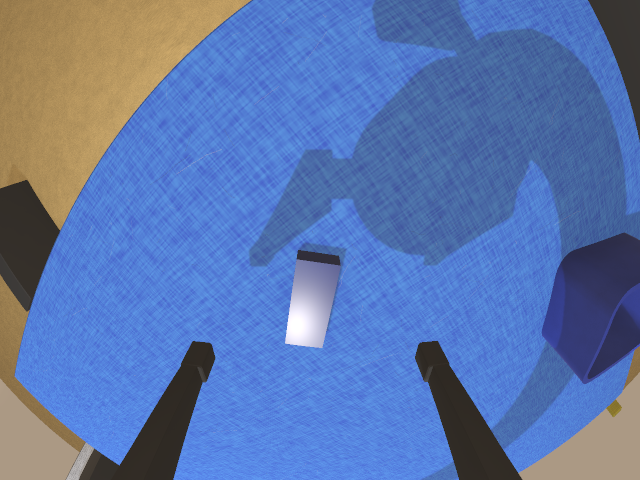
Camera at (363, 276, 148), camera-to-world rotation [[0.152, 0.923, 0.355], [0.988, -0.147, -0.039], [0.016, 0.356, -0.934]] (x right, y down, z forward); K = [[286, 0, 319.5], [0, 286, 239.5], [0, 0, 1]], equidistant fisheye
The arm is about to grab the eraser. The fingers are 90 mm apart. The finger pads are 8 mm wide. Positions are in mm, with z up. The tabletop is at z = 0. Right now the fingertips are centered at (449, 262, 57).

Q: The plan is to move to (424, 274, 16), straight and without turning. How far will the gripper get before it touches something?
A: All the way

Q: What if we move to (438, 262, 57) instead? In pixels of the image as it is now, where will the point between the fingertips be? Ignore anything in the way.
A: (310, 336)

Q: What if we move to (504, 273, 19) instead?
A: (345, 371)

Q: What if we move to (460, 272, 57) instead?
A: (341, 368)

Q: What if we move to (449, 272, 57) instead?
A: (338, 352)

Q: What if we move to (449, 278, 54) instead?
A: (350, 345)

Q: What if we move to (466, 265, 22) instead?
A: (324, 332)

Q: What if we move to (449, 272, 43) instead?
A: (335, 331)

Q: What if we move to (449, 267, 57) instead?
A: (325, 354)
